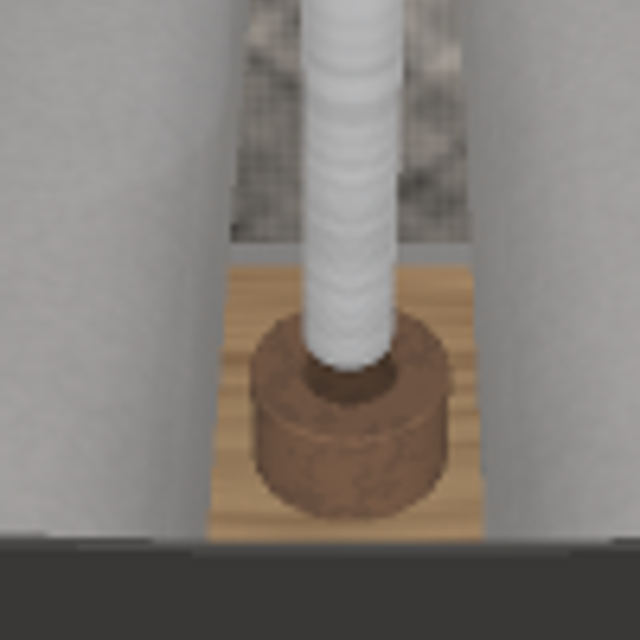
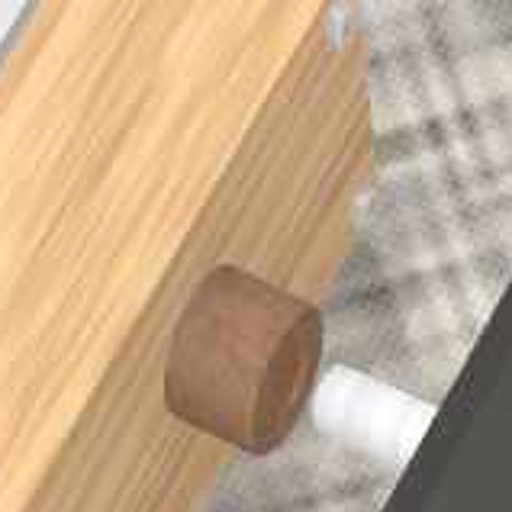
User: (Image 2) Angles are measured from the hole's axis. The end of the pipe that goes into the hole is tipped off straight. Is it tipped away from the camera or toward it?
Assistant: away
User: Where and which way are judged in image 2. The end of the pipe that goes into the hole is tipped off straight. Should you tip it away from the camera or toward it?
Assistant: toward
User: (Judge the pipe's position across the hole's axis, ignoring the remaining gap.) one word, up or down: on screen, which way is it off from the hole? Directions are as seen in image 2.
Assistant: up
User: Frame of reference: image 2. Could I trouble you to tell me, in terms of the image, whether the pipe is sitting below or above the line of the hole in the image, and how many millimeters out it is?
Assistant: Above, 1 mm
